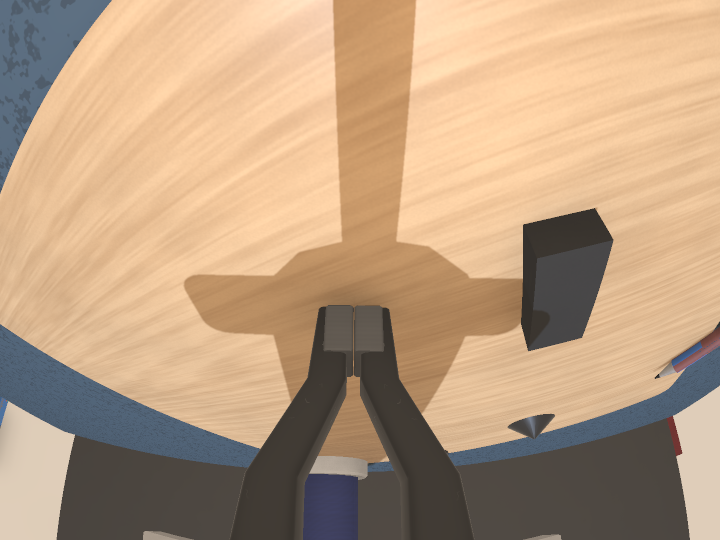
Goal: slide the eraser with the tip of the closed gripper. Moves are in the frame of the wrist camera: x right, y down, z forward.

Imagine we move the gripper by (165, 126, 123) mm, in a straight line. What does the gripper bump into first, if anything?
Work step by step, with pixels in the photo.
Path of the gripper's tip: (353, 321) to (553, 441)
Height above the table: 5 mm to 24 mm
Nothing is in the way.
Answer: Nothing

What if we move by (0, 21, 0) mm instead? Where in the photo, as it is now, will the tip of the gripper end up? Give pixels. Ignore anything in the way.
(354, 379)
